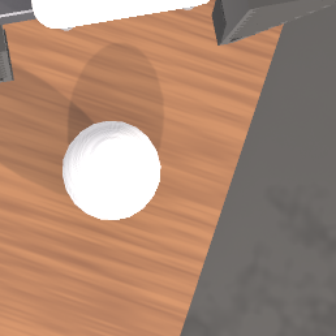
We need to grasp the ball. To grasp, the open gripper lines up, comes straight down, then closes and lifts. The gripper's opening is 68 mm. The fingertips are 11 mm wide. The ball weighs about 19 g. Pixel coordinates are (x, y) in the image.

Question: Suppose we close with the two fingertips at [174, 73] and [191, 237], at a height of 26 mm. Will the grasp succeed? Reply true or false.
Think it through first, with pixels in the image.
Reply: Way in: clear.
Between the pads: nothing. They close 5 mm to the side of it.
Answer: false
